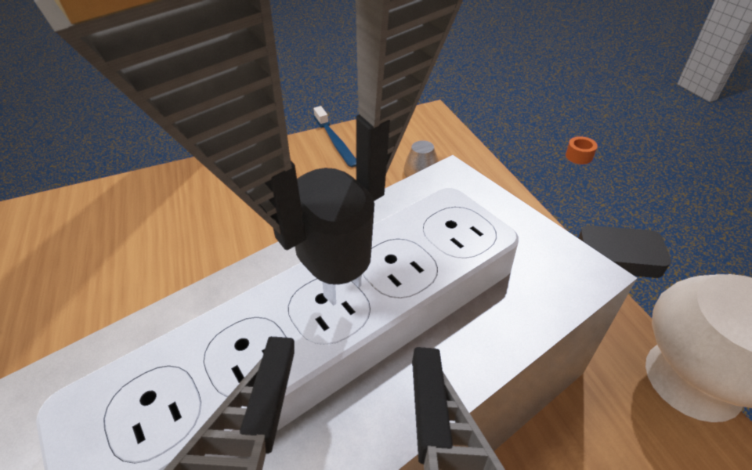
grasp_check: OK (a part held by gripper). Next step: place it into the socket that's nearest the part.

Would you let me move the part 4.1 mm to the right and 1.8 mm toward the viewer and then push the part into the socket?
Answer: No. That move goes the wrong way. Tilt the part's rear end 3.5° to the left and 8.4° away from the viewer, pivoting on its tip. Twist it 5.8° clockwise, as seen from its rear end. Move the part 4.1 mm to the left and 1.8 mm toward the viewer. Then push it straight in.
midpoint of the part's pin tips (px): [334, 282]
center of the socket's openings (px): [328, 307]
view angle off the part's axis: 31.6°
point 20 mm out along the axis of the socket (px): [322, 277]
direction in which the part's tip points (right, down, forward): [-0.05, 0.61, 0.79]
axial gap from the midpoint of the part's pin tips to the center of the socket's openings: 13.3 mm
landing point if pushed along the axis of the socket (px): [337, 302]
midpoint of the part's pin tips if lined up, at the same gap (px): [325, 287]
